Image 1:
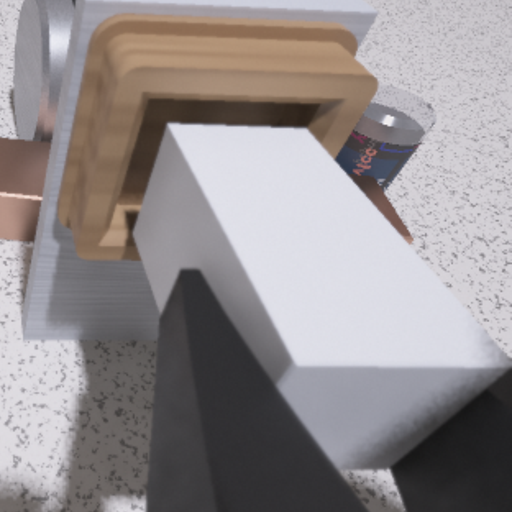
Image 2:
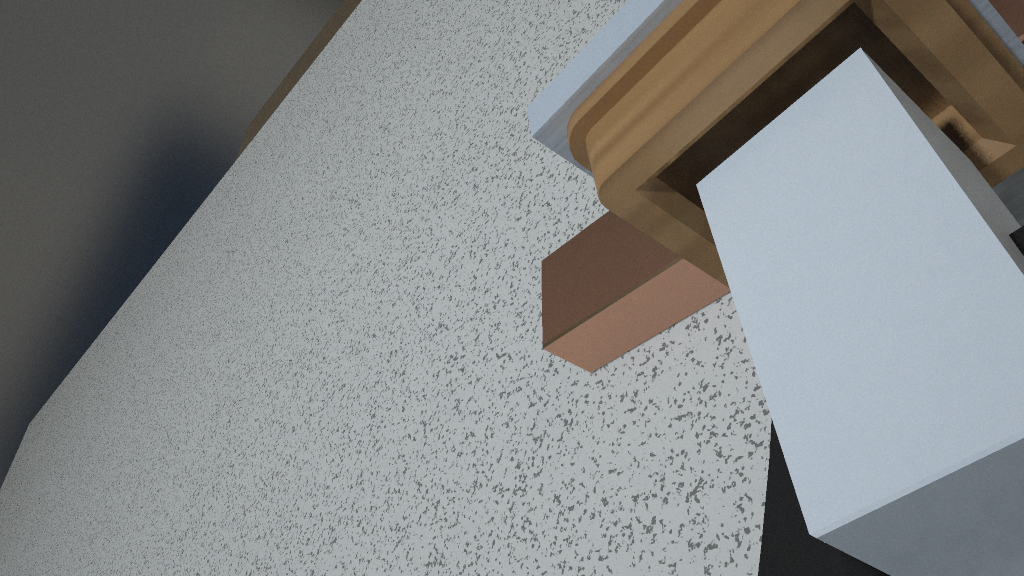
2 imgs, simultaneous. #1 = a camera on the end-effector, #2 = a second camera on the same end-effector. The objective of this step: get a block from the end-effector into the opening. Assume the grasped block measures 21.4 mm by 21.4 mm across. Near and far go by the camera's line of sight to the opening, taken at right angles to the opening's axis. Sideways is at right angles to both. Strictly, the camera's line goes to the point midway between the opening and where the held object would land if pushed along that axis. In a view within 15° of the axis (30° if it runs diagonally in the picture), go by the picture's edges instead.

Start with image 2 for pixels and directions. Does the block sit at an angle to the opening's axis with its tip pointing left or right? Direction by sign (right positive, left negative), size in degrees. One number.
+1
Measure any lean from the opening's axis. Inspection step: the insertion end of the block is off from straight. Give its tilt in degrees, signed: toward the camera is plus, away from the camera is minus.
-3°
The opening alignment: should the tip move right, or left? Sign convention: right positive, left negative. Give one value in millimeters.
0
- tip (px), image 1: (212, 184)
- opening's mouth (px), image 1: (208, 180)
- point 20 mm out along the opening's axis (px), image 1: (254, 269)
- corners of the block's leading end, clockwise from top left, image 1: (166, 122), (305, 127), (250, 235), (132, 232)
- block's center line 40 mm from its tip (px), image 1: (330, 395)
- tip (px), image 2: (831, 170)
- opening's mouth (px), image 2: (825, 168)
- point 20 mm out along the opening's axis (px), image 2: (898, 294)
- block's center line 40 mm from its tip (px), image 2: (997, 479)
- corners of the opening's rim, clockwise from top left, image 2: (659, 187), (861, 11), (991, 148), (797, 284)
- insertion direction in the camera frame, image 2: [-0.08, -0.71, 0.70]
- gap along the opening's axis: 1 mm
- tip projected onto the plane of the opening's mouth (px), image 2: (828, 166)
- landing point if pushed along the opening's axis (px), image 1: (210, 181)
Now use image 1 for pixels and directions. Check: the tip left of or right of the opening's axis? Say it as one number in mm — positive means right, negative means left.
0
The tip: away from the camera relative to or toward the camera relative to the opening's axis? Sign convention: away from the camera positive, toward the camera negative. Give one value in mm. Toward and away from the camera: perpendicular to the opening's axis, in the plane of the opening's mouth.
0
